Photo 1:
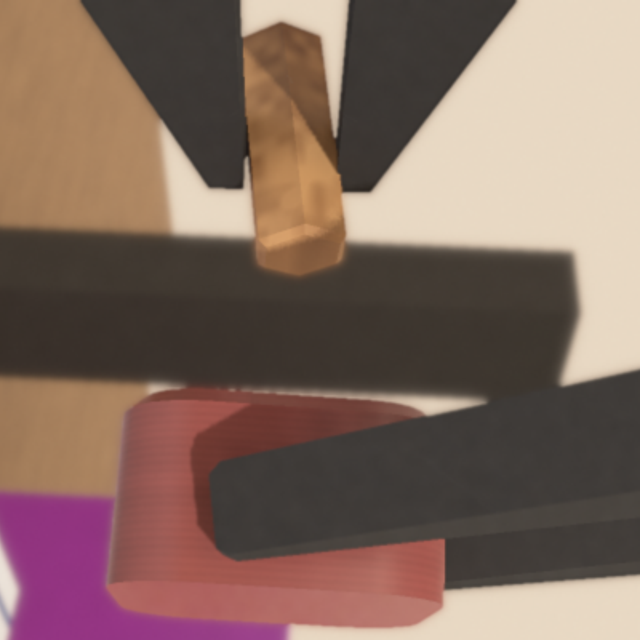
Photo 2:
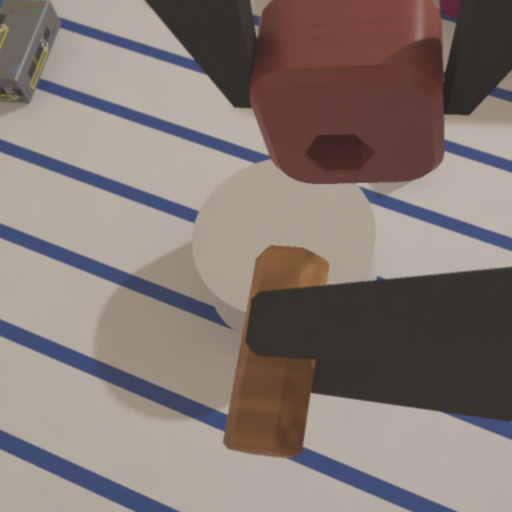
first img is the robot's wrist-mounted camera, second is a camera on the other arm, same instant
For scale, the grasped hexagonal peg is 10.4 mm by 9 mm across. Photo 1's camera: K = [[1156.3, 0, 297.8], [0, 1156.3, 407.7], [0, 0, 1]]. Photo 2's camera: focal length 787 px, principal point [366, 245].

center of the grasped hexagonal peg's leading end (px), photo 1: [302, 256]
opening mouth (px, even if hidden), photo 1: [236, 435]
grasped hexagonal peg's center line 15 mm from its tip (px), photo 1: [288, 133]
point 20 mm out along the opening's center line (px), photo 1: [250, 238]
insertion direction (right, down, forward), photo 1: [-0.05, 0.96, -0.28]
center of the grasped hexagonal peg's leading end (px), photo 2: [293, 255]
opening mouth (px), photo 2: [340, 154]
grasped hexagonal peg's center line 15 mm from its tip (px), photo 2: [275, 363]
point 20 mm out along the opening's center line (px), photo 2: [332, 269]
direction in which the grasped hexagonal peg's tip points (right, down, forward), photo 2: [0.12, -0.93, 0.34]
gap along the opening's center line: 20.6 mm
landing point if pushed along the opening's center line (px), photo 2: [304, 134]
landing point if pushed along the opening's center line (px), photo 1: [291, 451]
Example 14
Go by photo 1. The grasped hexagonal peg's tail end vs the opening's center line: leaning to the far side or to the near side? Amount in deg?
far side, 5.7 degrees
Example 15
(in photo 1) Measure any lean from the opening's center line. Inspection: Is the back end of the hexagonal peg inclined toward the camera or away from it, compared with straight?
The back end is inclined 5.7° away from the camera.
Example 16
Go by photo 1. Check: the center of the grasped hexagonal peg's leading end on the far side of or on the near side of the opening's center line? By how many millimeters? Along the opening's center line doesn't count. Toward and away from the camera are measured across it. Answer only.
far side, 4.7 mm
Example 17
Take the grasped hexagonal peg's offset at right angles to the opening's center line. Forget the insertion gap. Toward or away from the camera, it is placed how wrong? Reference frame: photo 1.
Too far away from the camera
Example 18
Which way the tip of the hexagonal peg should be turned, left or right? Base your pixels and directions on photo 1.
It should be turned to the left.
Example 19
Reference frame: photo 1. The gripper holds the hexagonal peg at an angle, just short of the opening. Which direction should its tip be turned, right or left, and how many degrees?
Left, 8.3 degrees
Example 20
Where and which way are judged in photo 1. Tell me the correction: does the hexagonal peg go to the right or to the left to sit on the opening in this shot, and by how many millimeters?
To the left, 5.3 millimeters
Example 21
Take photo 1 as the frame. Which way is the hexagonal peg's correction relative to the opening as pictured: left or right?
Left
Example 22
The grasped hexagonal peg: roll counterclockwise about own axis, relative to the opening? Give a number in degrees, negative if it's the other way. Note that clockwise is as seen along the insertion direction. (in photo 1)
+0.6
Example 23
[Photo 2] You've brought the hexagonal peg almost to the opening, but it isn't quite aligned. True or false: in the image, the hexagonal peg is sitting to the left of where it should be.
True
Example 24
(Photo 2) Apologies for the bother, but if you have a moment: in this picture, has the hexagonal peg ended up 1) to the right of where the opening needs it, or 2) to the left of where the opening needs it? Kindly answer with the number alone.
2
